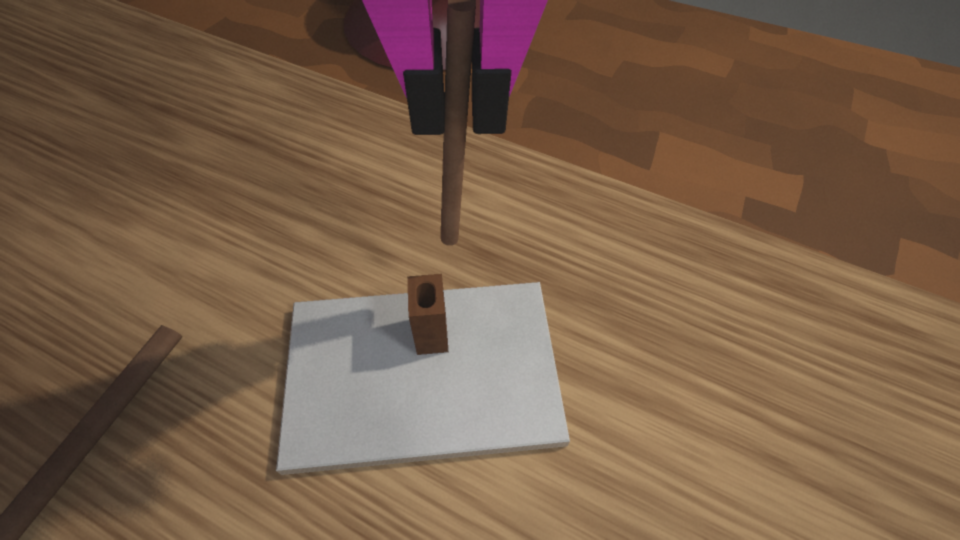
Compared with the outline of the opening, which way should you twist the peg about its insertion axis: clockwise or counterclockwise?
Twist it counterclockwise.

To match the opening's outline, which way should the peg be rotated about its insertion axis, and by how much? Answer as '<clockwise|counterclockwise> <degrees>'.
counterclockwise 3.6

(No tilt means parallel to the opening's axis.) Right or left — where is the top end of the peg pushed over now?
It is pushed over to the right.

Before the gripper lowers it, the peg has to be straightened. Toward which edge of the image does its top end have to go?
Left

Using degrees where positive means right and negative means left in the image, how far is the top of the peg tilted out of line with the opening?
4.3°

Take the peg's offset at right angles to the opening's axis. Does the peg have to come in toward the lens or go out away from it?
in

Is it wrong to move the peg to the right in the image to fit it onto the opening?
Yes

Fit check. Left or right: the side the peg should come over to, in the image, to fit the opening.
Left
